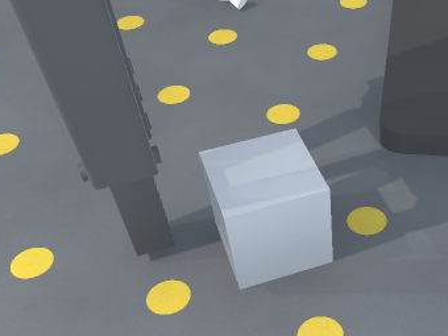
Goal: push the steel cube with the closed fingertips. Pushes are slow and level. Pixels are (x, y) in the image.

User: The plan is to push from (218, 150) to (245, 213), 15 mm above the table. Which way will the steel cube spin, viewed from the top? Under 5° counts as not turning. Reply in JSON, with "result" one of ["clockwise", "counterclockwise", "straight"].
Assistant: {"result": "counterclockwise"}
